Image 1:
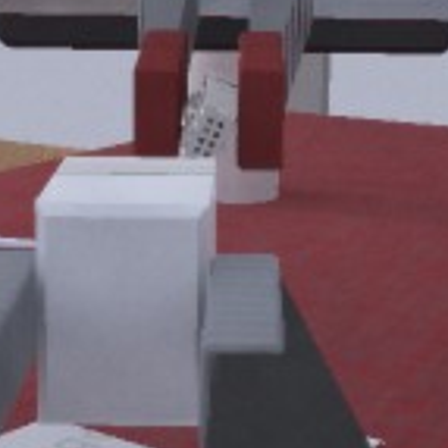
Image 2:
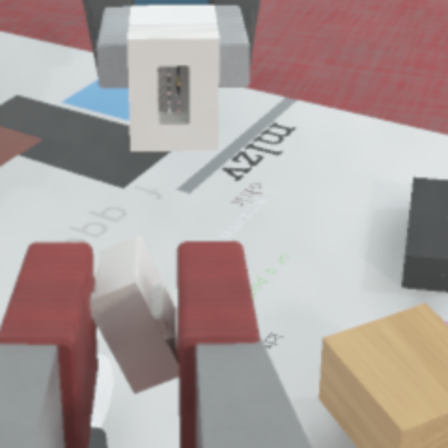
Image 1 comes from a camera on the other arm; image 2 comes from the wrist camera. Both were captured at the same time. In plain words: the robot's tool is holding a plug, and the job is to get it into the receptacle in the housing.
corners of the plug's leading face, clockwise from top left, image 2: [98, 250], [140, 233], [178, 309], [137, 325]
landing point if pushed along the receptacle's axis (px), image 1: [185, 255]
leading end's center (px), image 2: [138, 280]
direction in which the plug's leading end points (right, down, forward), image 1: [0.00, 0.31, -0.95]

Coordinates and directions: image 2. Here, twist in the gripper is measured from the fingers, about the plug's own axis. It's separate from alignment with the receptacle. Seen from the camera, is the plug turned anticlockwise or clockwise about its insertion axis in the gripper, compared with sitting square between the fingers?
Anticlockwise

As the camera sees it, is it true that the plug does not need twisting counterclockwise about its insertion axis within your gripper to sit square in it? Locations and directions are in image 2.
Yes

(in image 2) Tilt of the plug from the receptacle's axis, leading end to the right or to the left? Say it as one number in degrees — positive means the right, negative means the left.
0

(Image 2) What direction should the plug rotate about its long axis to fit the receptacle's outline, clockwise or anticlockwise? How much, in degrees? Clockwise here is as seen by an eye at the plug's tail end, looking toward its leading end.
24 deg clockwise

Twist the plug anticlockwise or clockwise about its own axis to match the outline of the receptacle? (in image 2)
clockwise
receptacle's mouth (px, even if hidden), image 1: [140, 255]
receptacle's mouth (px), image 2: [173, 95]
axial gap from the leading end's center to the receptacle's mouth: 70 mm
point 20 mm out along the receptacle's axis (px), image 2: [174, 135]
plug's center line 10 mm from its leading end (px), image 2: [136, 311]
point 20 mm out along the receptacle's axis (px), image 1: [153, 213]

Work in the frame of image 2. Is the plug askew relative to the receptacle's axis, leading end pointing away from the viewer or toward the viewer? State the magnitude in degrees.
8 deg away

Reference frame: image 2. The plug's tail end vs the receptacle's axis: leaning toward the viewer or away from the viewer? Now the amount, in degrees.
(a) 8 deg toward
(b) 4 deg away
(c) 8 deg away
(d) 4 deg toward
a
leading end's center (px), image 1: [206, 142]
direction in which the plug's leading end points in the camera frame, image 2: [-0.02, -0.23, 0.97]
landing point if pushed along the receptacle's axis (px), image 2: [146, 96]
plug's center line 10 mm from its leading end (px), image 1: [208, 123]
